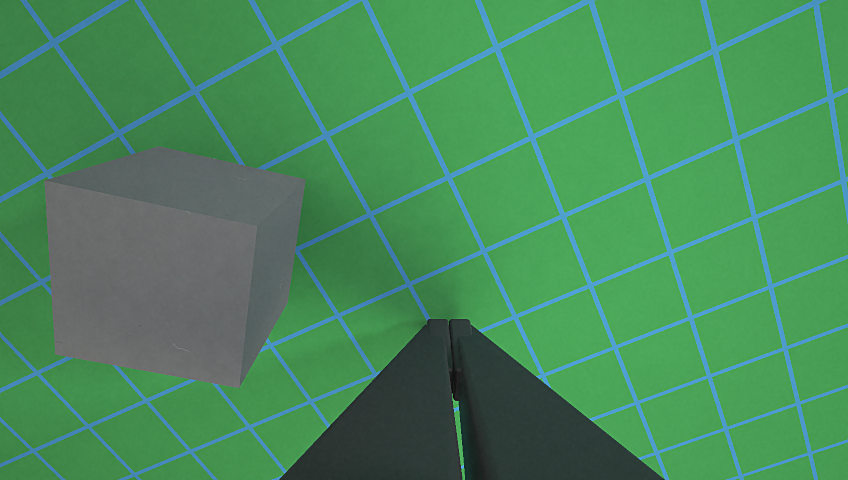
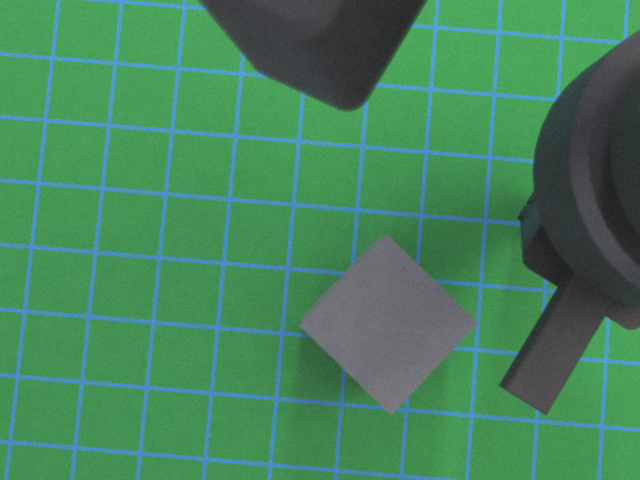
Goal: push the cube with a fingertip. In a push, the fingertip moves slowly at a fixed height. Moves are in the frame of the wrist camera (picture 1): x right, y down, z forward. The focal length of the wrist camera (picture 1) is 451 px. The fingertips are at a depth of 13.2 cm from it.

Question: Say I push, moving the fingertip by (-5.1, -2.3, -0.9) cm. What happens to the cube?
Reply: It slides along with almost no turn.
